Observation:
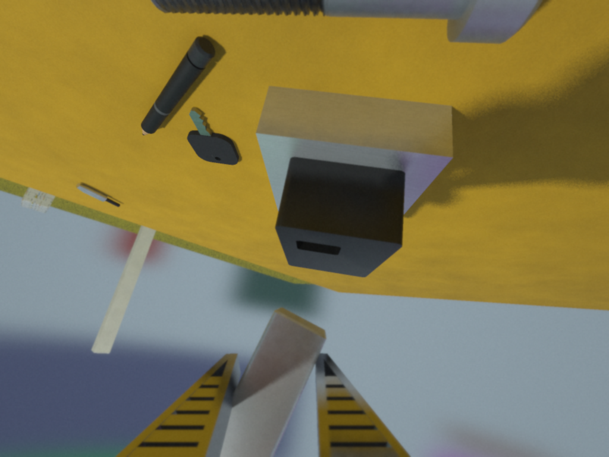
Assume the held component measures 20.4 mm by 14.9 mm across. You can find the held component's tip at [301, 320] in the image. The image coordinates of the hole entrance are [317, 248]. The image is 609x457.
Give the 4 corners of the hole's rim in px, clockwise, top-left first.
[295, 240], [341, 247], [338, 255], [297, 249]
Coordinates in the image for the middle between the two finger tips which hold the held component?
[277, 363]
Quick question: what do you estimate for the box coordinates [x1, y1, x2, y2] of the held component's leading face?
[276, 307, 325, 336]
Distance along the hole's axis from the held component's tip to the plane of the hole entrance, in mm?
34.1 mm
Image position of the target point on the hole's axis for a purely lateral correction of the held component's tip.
[306, 321]
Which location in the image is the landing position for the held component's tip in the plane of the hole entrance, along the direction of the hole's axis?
[315, 234]
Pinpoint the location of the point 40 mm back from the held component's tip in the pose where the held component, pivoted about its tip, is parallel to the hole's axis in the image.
[280, 451]
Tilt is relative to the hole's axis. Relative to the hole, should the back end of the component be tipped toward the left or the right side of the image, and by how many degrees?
Toward the right side, 17 degrees
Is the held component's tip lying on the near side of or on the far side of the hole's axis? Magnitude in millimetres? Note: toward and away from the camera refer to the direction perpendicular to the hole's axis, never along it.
Near side, 20.3 mm
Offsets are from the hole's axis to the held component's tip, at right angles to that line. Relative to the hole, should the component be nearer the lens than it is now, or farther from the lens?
Farther
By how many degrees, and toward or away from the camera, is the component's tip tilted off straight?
8 degrees, toward the camera.
